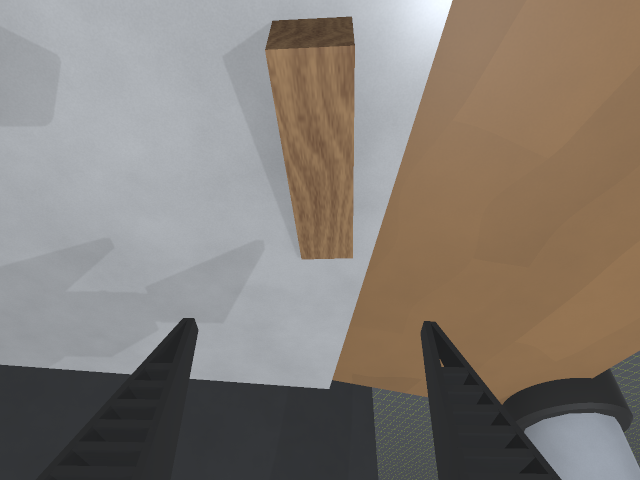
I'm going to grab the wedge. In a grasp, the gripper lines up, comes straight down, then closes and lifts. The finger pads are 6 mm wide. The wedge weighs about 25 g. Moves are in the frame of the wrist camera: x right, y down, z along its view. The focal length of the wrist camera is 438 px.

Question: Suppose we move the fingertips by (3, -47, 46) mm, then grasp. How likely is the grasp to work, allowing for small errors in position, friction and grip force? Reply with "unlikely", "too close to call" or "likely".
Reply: unlikely

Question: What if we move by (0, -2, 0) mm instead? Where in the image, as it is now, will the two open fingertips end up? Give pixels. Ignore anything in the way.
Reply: (196, 318) and (422, 321)

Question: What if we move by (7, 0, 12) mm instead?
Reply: (227, 317) and (434, 319)

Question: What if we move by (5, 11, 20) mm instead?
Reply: (227, 343) and (423, 346)

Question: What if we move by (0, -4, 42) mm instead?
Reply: (226, 292) and (396, 294)

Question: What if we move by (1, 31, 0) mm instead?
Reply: (199, 429) and (425, 432)
